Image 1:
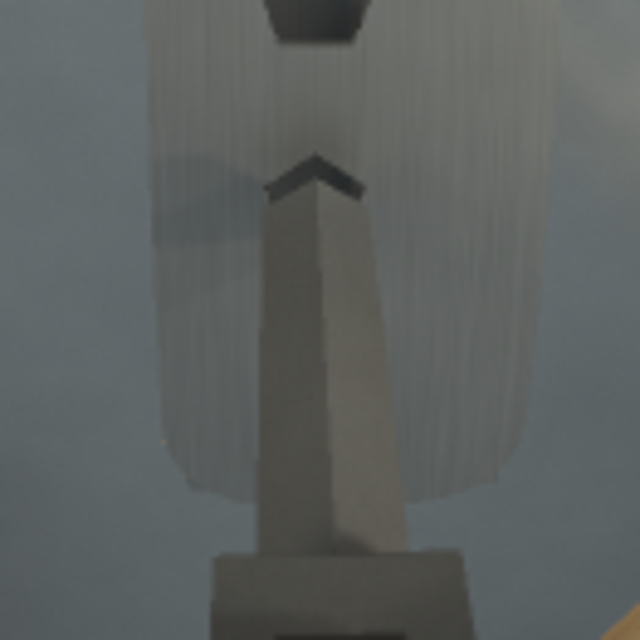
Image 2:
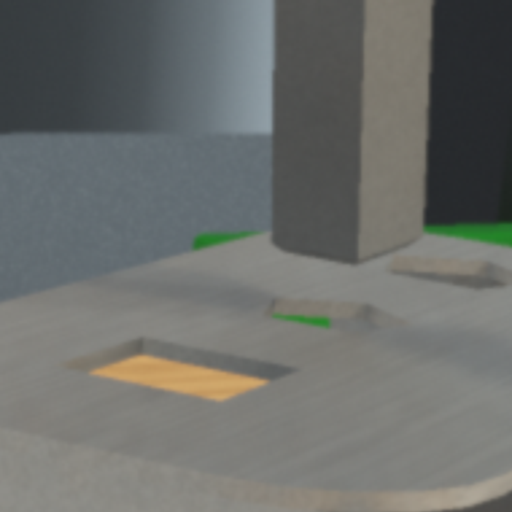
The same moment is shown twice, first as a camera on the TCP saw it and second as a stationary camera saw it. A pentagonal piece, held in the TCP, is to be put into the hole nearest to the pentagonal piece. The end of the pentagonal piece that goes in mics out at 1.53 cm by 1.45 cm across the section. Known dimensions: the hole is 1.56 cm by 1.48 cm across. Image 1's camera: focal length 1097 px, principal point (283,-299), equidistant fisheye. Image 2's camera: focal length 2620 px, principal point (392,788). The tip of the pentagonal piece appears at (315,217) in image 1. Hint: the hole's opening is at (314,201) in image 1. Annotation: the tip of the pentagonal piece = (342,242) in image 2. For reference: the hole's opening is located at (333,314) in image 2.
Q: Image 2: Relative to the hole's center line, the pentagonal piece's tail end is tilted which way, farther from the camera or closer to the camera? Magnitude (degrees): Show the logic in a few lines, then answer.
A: If it were straight, the pentagonal piece would be seen about 80° from end-on
It's seen about 70° from end-on
Its tail end leans 80 - 70 = 10° closer to the camera, so its leading end points farther from the camera
Answer: 10° closer

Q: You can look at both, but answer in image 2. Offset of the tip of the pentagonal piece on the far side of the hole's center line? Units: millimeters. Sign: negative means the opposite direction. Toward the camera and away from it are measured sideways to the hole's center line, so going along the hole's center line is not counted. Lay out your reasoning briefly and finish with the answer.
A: Image 2: leading end at (342,242), hole at (333,314)
Image 1: leading end at (315,217), hole at (314,201)
Let g be the gap along the axis, d the offset away from image 2's camera, and s the offset to the right in image 2
s ≈ 0.2 mm
In image 2 it looks 7.2 mm out along the axis: 0.98 g + 0.2 d = 7.2
In image 1 it looks 2.4 mm out along the axis: 0.44 g - 0.84 d - 0.3 s = 2.4
Solving: g = 7.2 mm, d = 0.8 mm
Answer: +0.8

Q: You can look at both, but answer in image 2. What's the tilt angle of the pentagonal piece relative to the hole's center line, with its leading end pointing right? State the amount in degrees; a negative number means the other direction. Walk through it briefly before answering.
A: Leading end at (342,242)
20 mm back along its center line: (347,42)
If it were straight, that would be at (362,36)
The difference has a component of 14.7 px left
At about 10.34 px/mm, that's 14.7 / 10.34 = 1.4 mm
Its tail end leans asin(1.4 / 20) = 4° that way, so its leading end points right
Answer: +4
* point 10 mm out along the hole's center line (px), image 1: (316,230)
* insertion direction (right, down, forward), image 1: [0.00, 0.00, 1.00]
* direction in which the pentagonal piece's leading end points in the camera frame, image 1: [0.00, -0.19, 0.98]
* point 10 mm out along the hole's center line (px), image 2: (343,214)
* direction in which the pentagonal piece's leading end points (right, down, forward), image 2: [-0.03, 0.85, 0.53]
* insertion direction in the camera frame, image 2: [-0.10, 0.92, 0.37]
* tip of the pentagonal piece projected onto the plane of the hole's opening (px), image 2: (335,312)
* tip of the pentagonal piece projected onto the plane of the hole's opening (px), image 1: (313,196)

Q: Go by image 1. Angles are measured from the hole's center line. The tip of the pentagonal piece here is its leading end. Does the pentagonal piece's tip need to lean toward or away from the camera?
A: It needs to lean away from the camera.

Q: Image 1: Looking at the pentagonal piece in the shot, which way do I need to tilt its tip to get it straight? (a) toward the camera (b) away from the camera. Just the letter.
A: b
